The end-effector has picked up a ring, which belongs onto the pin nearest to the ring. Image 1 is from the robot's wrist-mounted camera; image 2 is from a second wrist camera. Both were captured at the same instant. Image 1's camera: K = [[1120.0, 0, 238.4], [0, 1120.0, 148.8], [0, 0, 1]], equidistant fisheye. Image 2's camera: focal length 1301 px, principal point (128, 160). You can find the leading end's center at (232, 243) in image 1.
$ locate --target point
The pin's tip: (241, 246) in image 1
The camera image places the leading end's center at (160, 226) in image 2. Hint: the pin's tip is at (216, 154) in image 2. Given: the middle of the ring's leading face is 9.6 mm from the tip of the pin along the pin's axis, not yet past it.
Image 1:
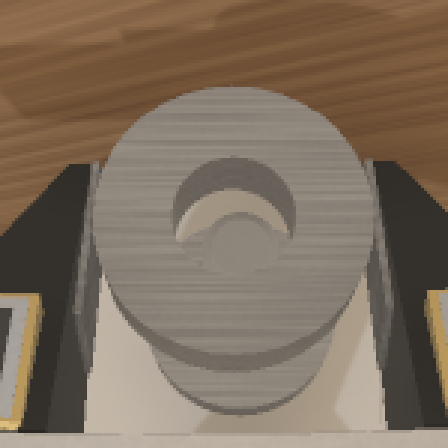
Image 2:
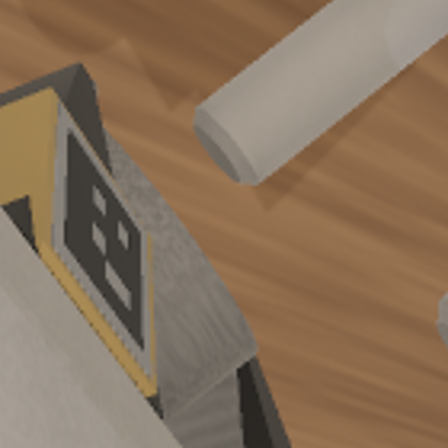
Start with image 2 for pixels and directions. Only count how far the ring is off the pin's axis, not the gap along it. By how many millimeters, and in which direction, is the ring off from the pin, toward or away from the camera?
1.0 mm toward the camera

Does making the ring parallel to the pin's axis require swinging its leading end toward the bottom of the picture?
No

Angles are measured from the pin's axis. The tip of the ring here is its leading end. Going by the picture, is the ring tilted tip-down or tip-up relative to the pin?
tip-down
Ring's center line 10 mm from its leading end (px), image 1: (233, 219)
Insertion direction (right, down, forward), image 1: [0.00, 0.35, 0.94]
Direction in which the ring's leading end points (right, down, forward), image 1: [-0.02, 0.36, 0.93]
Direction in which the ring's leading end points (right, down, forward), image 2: [0.80, -0.59, 0.12]
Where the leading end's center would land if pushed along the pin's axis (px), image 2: (231, 170)
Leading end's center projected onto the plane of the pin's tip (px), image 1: (232, 262)

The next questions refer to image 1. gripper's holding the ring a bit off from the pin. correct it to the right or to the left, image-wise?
to the right

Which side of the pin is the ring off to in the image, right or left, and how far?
Left, 1.1 mm

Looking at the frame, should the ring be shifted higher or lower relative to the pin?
Higher

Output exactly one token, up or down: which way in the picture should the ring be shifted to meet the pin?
up
